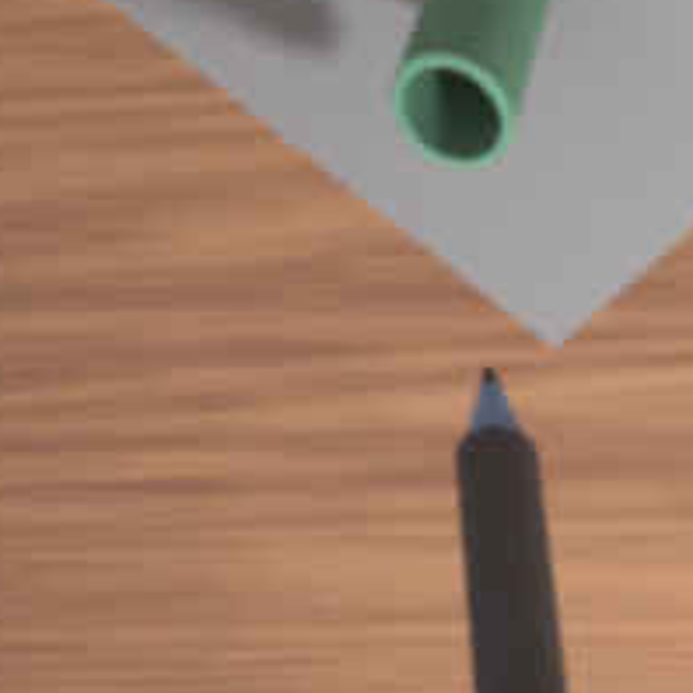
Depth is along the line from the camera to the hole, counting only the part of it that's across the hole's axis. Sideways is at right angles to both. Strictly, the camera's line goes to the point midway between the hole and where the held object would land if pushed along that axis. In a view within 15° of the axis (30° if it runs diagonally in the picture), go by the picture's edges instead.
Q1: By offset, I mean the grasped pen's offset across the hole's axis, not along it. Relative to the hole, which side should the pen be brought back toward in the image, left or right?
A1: Left
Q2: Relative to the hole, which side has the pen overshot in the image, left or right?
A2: Right
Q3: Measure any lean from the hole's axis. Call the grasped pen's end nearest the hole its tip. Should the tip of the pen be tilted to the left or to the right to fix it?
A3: The tip should be tilted to the right.
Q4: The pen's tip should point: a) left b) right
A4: b
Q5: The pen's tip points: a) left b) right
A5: a
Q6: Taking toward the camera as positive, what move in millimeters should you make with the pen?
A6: 14 mm
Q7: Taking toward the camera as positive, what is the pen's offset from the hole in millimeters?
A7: -14 mm
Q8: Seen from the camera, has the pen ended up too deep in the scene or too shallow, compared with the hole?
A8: Too deep
